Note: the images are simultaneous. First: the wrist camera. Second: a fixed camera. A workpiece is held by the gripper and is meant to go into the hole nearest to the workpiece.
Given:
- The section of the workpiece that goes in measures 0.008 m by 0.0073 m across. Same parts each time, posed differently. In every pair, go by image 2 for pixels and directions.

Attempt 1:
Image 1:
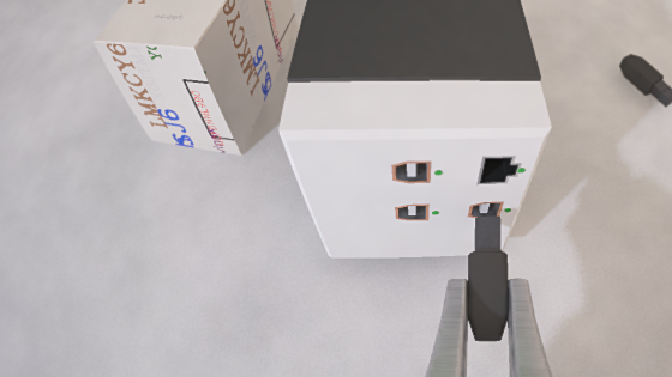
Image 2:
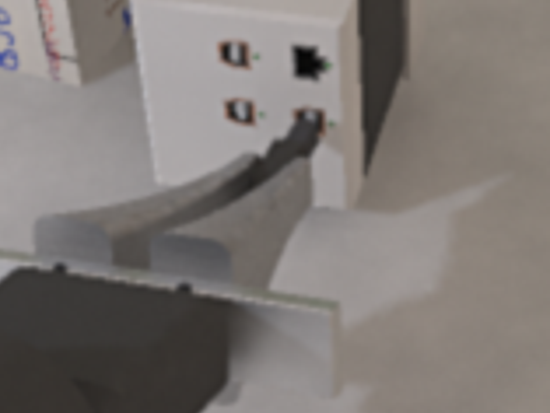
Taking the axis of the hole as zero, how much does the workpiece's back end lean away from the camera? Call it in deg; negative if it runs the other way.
+1.6
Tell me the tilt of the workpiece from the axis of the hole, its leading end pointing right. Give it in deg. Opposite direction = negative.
+6.2
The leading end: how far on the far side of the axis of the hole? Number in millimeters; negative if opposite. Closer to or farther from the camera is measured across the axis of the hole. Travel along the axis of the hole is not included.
0
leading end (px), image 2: (307, 129)
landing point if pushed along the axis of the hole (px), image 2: (310, 120)

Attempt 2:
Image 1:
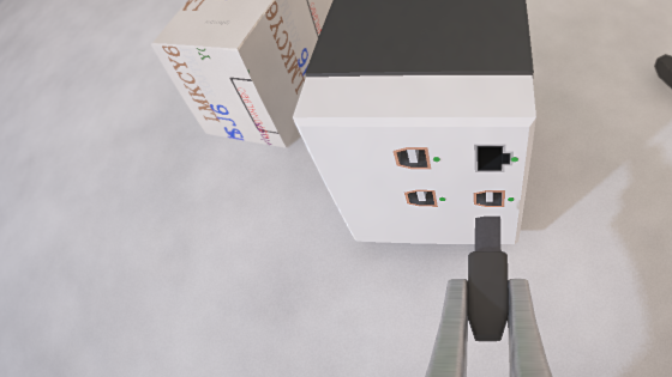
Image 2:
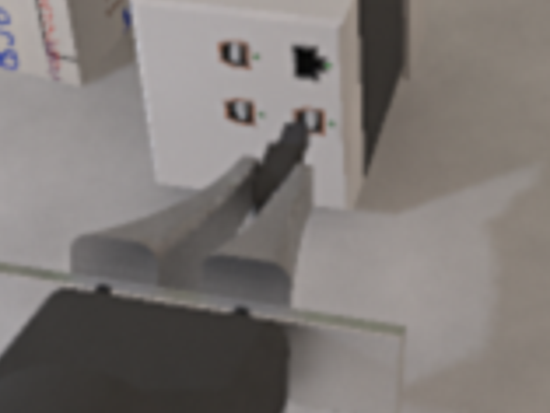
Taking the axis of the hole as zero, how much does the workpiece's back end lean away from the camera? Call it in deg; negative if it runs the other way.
0.0
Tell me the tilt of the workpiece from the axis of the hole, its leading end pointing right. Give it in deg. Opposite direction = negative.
0.0
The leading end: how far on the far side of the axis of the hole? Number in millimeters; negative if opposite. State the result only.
-5
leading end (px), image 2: (297, 131)
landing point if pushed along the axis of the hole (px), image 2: (306, 107)

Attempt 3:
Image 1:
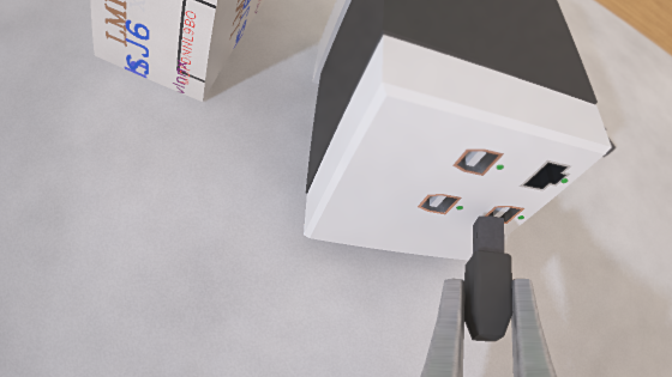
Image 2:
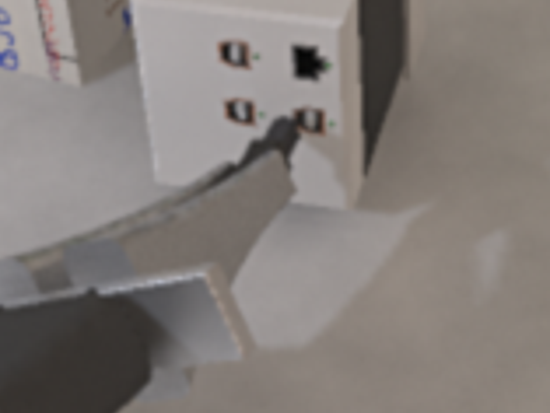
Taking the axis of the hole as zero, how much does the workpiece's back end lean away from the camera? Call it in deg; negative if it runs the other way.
+5.6
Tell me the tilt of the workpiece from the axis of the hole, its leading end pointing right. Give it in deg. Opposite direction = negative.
+5.0
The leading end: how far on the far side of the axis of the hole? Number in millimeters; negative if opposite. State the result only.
+2
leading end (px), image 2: (287, 125)
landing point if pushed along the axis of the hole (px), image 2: (290, 118)

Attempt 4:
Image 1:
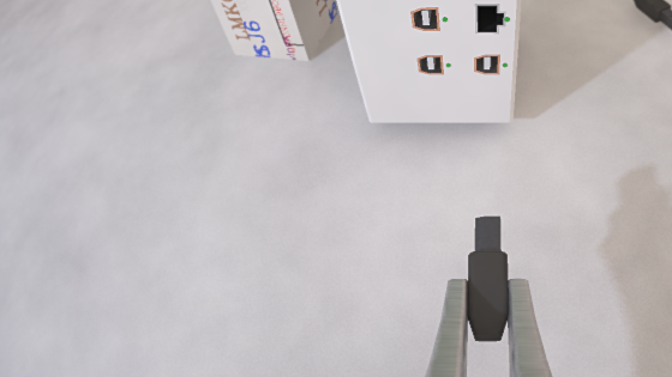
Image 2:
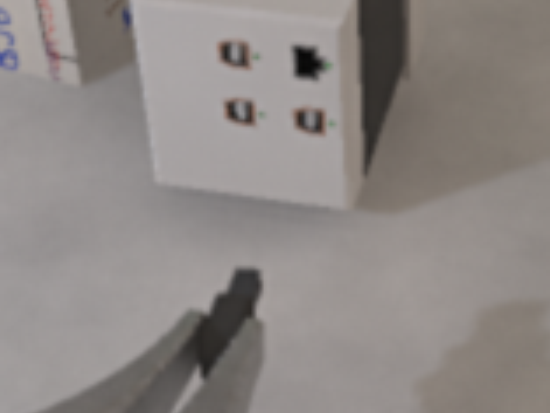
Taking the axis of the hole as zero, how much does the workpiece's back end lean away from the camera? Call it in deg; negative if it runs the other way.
0.0
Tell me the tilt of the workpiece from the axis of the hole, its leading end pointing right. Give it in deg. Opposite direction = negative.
0.0
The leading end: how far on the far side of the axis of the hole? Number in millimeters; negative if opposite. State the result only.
0
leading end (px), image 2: (249, 277)
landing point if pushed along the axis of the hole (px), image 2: (309, 120)

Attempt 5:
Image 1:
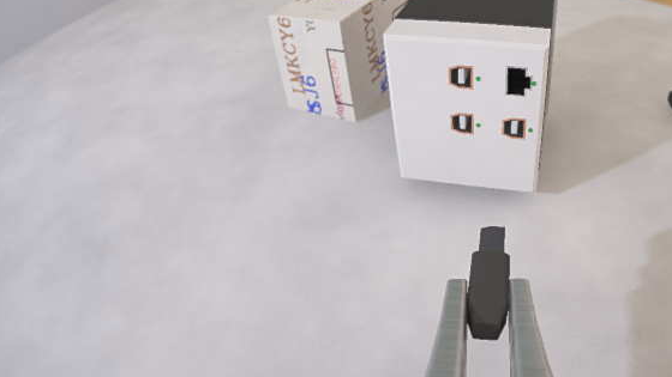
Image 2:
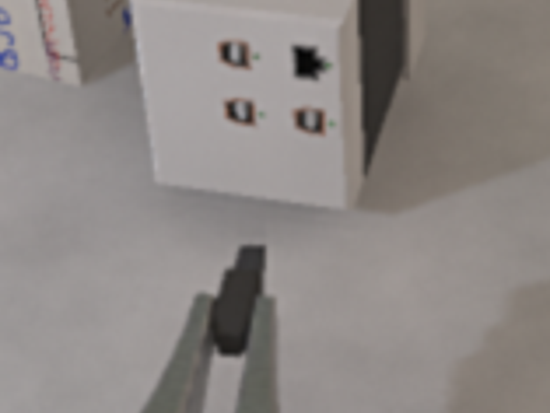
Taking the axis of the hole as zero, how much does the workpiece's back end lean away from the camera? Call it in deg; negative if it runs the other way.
-4.3
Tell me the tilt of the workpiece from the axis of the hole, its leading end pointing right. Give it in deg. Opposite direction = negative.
-4.4
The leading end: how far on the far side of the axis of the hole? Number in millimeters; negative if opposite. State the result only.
-4
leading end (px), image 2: (252, 254)
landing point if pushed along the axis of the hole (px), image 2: (308, 110)
